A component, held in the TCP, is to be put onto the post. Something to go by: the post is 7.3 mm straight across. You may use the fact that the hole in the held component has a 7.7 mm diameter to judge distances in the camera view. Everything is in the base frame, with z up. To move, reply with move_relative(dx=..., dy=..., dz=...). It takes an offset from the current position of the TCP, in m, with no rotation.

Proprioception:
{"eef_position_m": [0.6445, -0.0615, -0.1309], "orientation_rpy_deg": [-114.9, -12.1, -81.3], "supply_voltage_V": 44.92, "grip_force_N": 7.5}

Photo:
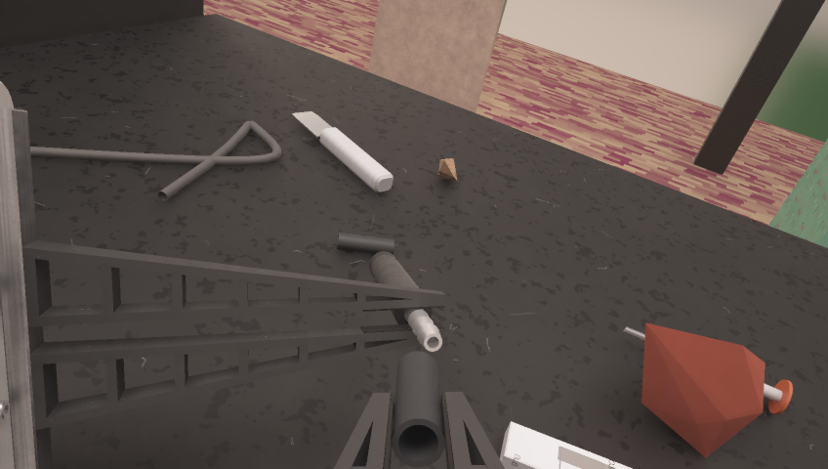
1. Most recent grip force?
7.5 N
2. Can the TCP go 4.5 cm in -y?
move_relative(dx=0.0000, dy=-0.0450, dz=0.0000)
